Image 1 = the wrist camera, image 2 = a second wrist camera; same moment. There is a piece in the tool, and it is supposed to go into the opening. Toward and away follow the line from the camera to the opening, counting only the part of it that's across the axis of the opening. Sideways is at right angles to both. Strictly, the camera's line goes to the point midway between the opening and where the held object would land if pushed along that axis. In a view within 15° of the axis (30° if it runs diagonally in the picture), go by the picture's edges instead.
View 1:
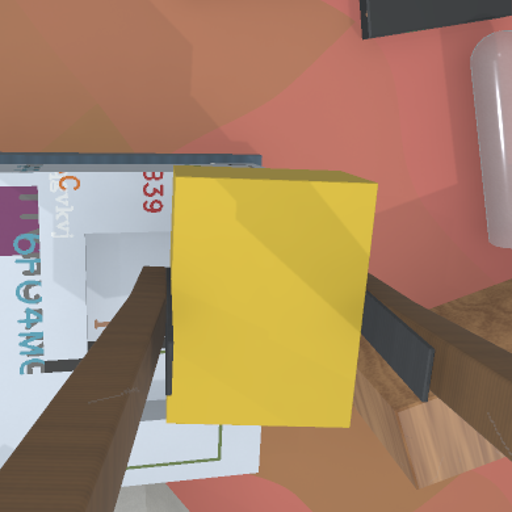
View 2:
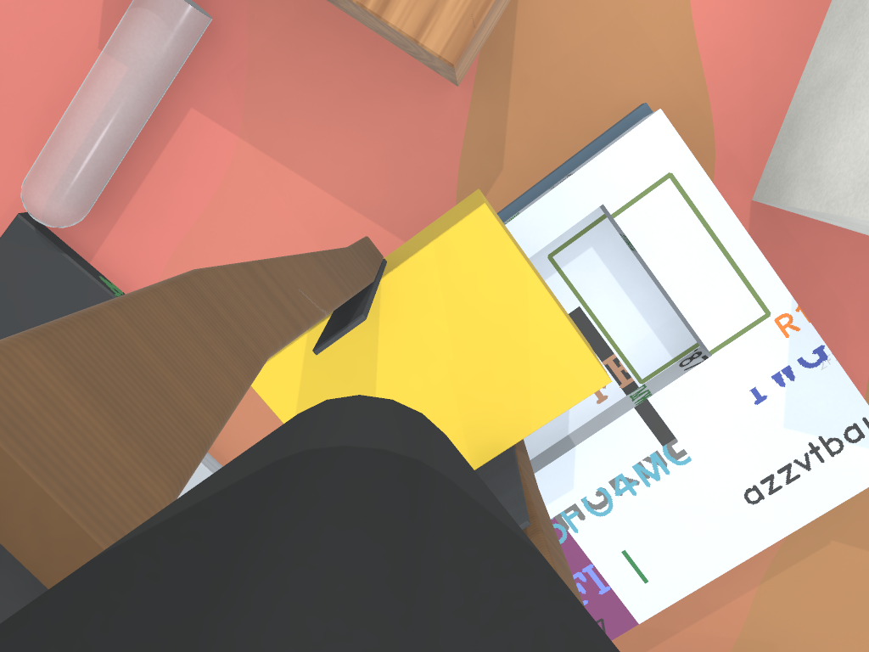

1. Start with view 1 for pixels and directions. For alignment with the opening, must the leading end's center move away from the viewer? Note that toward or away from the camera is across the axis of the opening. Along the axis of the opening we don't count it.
yes
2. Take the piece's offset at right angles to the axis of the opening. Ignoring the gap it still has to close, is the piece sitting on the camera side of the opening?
Yes
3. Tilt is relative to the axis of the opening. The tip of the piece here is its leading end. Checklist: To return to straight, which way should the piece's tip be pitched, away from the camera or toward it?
The tip should be pitched 5° toward the camera.
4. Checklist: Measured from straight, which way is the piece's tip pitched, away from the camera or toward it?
The tip is pitched 5° away from the camera.
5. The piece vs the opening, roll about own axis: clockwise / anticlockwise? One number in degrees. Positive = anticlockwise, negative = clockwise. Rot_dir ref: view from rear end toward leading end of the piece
-1
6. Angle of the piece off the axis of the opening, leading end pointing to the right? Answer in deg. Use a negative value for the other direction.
+7
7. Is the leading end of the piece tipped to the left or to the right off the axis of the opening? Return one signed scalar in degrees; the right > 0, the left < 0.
+7
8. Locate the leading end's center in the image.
(249, 275)
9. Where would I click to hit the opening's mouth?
(163, 329)
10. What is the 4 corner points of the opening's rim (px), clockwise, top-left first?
(84, 233), (240, 229), (232, 413), (88, 425)
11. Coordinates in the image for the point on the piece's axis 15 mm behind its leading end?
(260, 295)
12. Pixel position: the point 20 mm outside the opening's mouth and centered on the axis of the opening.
(174, 362)
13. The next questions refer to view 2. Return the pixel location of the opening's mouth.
(554, 353)
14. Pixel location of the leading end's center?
(429, 342)
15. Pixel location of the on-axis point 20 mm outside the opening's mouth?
(560, 373)
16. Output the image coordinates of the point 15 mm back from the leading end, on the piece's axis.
(428, 364)
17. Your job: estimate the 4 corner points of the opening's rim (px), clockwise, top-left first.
(402, 351), (603, 203), (712, 355), (509, 490)
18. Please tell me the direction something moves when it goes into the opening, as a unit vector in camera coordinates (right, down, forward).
[0.10, -0.18, 0.98]
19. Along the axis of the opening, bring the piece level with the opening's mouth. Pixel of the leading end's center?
(435, 331)
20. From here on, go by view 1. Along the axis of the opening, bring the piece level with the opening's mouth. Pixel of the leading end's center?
(236, 261)
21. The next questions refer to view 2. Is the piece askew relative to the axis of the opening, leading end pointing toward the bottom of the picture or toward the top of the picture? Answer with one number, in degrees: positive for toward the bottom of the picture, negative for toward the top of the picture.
-7
